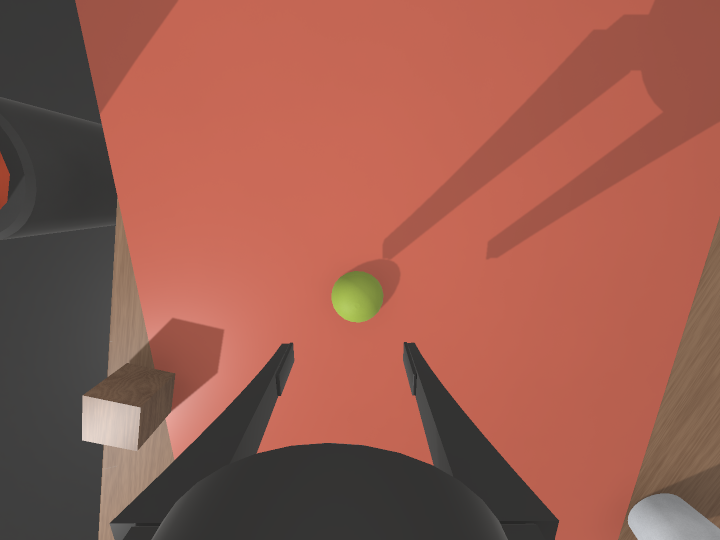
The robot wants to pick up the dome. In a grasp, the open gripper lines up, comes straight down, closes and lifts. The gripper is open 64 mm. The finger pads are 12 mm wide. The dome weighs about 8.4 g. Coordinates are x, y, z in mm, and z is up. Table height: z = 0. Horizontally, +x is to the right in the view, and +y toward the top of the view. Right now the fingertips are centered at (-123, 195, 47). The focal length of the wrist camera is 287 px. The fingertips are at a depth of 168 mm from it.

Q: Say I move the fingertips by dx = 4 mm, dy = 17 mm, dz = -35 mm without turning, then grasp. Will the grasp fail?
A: Yes
